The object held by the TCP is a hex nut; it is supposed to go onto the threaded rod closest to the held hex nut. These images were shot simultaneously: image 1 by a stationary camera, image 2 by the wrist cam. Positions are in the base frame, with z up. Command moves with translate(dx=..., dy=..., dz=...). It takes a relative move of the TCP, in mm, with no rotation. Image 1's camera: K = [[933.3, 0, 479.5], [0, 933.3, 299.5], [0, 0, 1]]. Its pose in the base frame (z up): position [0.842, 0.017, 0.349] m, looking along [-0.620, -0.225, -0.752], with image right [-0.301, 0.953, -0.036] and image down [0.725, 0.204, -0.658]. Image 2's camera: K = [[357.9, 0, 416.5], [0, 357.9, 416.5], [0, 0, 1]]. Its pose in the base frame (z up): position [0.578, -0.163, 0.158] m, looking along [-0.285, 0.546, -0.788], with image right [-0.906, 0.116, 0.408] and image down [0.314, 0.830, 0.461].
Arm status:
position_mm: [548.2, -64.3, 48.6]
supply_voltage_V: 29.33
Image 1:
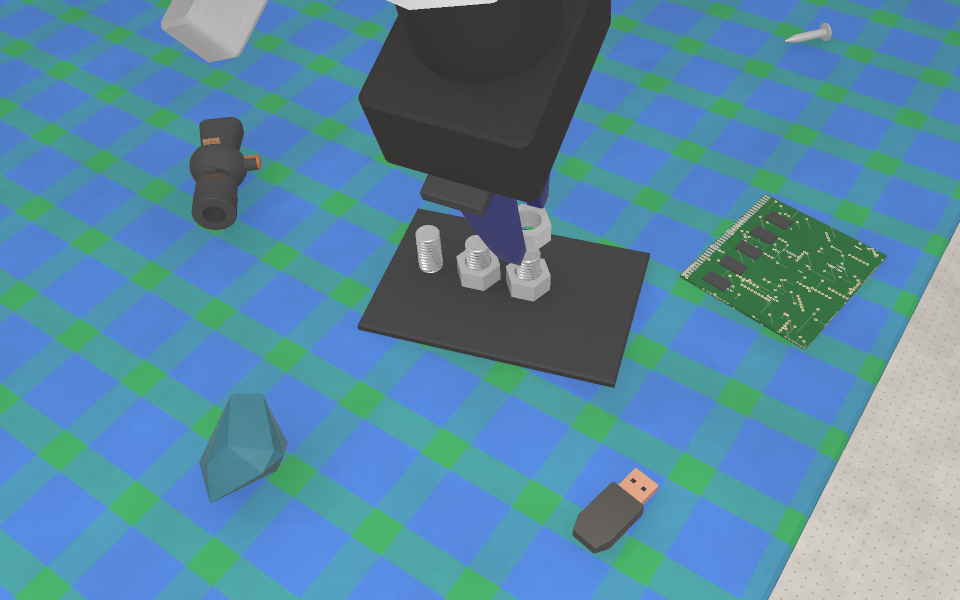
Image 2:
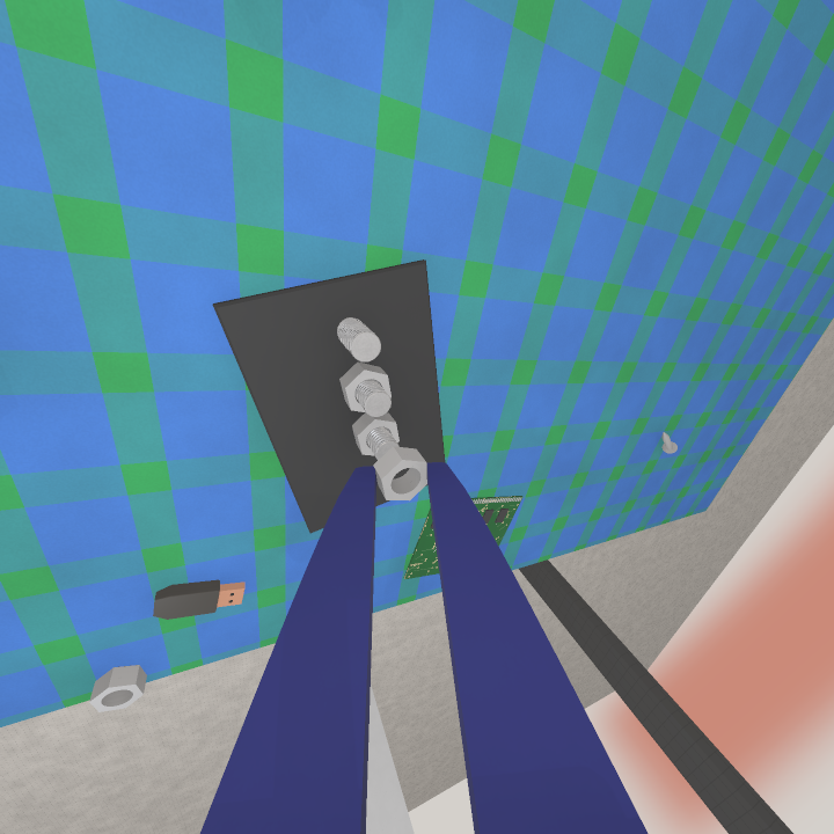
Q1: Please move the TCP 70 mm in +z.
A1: translate(dx=0.0, dy=0.0, dz=70.0)

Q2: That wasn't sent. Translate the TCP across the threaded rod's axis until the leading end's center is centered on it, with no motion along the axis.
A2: translate(dx=-0.2, dy=0.3, dz=0.0)
